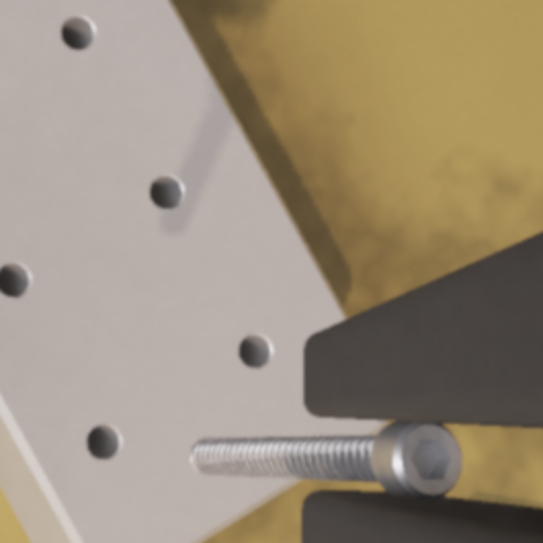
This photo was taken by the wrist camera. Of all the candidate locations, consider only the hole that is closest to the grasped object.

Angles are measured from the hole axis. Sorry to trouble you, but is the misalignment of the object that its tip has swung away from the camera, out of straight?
No

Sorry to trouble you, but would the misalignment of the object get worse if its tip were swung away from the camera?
No

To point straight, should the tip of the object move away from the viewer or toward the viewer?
away

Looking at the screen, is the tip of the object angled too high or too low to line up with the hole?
Too low

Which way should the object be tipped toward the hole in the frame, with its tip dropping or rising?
rising

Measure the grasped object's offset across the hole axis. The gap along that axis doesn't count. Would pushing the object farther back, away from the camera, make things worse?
No

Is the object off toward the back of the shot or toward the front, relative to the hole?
Toward the front

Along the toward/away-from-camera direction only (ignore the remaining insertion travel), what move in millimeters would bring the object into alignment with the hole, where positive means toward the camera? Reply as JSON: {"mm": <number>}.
{"mm": -1.1}
